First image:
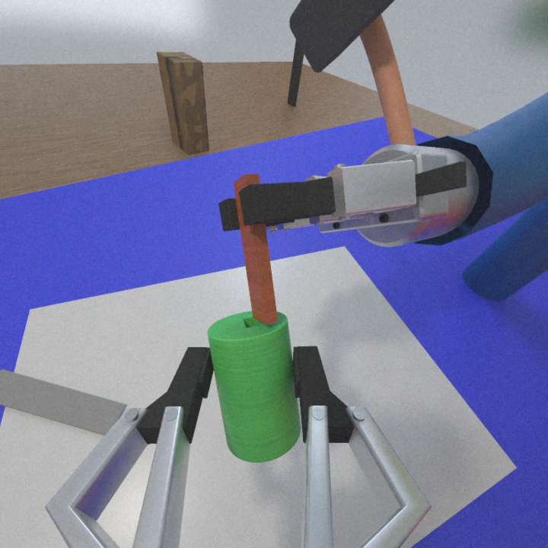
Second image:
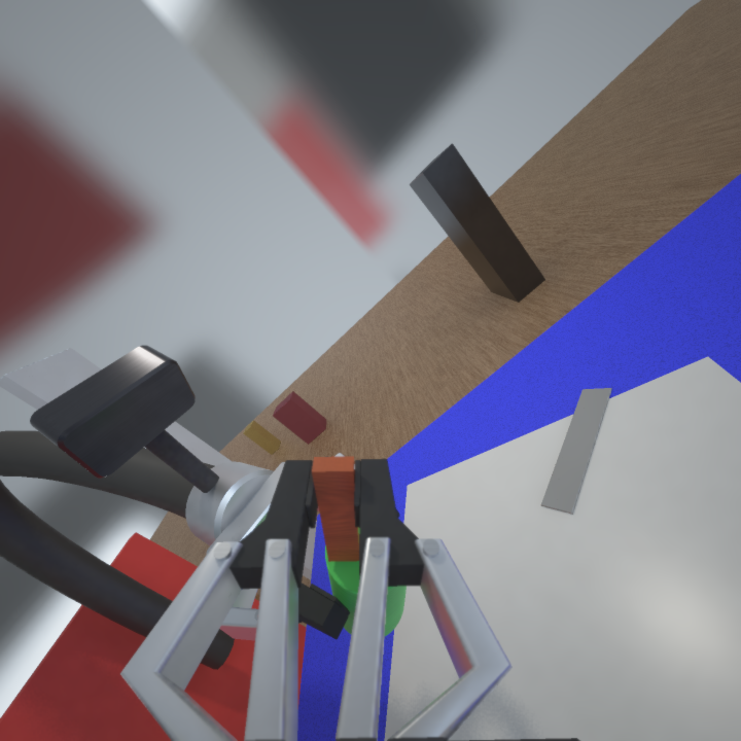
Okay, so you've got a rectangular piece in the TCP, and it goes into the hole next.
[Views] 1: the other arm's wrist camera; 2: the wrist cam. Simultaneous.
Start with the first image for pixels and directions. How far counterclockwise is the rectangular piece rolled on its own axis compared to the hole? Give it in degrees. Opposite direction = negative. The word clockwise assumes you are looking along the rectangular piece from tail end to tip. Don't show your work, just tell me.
17
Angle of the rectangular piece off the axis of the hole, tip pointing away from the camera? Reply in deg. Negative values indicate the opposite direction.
0
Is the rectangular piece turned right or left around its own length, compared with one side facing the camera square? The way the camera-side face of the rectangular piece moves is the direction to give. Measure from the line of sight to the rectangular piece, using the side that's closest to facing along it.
right
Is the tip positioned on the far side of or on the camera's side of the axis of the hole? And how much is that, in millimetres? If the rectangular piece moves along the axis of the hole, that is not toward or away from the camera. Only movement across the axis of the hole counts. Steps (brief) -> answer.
The first image: tip at x=265, y=319, hole at x=251, y=321
The second image: tip at x=344, y=554, hole at x=366, y=549
Let g be the gap along the axis, d the offset away from the first image's camera, and s the offset to the right in the first image
s ≈ 6.8 mm
In the first image it looks 0.0 mm out along the axis: 0.95 g + 0.32 d - 0.01 s = 0.0
In the second image it looks -10.1 mm across the axis (right is positive): 0.9 d - 0.44 s = -10.1
Solving: g = 2.7 mm, d = -7.9 mm
=> 7.9 mm to the camera's side
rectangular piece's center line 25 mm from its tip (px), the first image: x=257, y=266
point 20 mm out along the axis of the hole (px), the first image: x=245, y=282
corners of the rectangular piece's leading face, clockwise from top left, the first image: x=253, y=318, x=263, y=314, x=278, y=321, x=266, y=324
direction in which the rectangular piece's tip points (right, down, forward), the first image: [0.13, 0.98, 0.15]
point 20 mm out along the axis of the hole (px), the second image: x=366, y=527
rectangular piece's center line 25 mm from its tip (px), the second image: x=340, y=524
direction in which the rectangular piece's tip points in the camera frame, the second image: [0.01, 0.80, 0.59]
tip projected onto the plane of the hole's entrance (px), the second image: x=344, y=557
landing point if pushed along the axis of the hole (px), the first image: x=265, y=325
